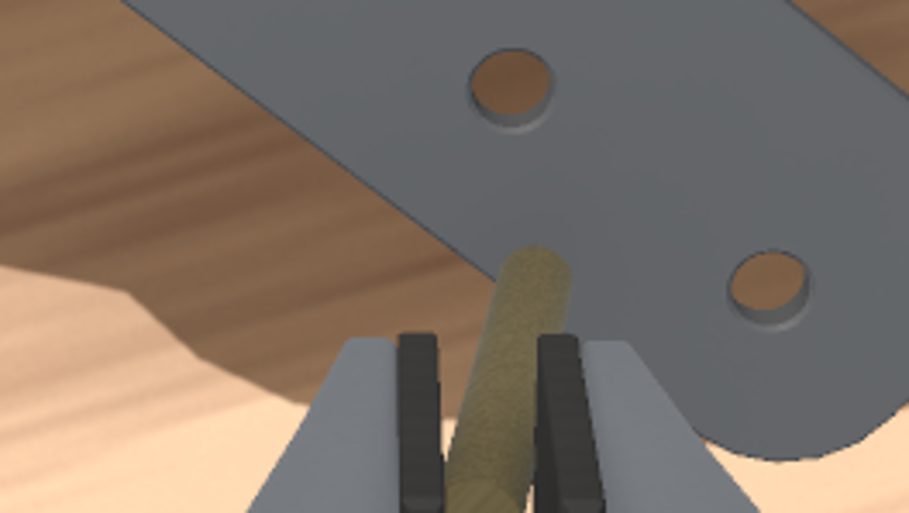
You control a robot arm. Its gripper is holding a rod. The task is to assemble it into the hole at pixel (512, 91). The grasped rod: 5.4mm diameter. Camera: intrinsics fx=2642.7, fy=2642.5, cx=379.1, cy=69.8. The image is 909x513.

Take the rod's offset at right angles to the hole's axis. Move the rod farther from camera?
No

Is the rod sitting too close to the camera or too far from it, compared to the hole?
Too far

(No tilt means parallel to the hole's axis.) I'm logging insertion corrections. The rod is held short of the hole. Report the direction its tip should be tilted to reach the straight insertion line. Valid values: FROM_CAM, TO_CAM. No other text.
TO_CAM

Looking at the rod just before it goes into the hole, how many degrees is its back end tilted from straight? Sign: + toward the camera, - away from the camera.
+2.0°

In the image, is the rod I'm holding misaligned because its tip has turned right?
Yes
